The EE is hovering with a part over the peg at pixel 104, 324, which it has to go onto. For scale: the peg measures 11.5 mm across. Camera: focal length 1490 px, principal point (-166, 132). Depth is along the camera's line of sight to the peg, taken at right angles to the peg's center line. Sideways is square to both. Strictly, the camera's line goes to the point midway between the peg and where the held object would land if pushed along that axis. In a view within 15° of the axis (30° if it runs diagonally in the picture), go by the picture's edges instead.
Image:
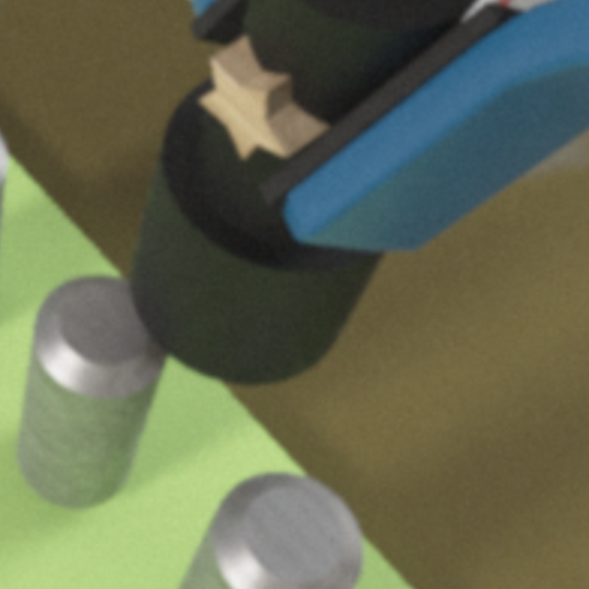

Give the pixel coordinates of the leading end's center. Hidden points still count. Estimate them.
(236, 288)

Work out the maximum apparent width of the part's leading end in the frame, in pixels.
221 px

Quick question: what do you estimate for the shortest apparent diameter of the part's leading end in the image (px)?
184 px

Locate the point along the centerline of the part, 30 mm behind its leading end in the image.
(316, 85)

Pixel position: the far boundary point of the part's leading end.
(261, 201)

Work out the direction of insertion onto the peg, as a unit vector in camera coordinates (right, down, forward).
[0.05, 0.55, 0.84]

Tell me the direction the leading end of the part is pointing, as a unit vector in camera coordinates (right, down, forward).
[0.05, 0.54, 0.84]

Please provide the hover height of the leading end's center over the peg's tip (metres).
0.0002 m

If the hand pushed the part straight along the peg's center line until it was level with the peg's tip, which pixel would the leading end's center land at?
(236, 289)

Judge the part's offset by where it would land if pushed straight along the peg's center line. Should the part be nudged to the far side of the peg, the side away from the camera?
No

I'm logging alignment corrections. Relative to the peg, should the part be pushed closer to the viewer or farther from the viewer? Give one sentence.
It should be pushed closer to the viewer.

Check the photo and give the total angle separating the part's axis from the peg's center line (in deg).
0°
